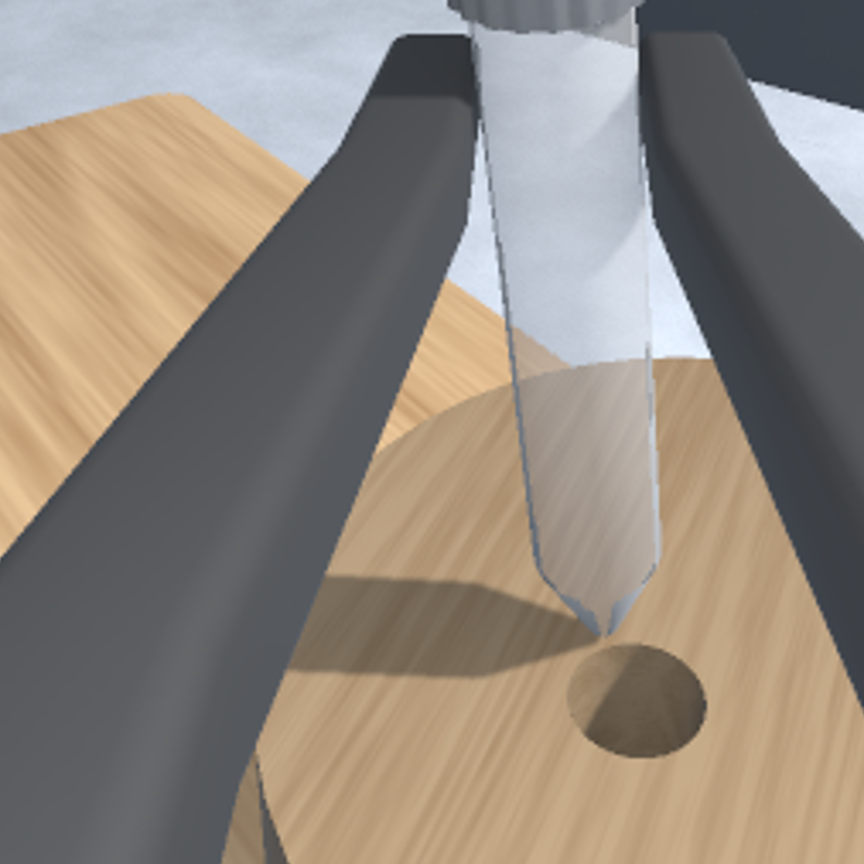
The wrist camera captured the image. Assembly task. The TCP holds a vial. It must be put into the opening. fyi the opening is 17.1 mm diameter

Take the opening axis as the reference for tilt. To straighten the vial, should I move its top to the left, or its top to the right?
Top to the right
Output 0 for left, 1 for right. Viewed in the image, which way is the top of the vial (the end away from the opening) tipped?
0
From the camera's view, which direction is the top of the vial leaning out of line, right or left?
Left
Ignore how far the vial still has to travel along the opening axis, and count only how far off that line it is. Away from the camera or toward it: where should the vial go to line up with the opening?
Toward it
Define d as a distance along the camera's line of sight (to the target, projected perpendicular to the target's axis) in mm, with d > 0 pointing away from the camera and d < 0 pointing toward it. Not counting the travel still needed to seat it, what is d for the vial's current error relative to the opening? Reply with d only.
9
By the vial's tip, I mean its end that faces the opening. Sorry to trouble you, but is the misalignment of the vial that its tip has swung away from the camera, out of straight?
Yes
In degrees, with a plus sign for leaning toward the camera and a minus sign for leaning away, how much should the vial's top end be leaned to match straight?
-7°
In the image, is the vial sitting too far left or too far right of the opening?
Left
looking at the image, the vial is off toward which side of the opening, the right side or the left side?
the left side
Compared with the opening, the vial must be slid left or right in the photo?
Right
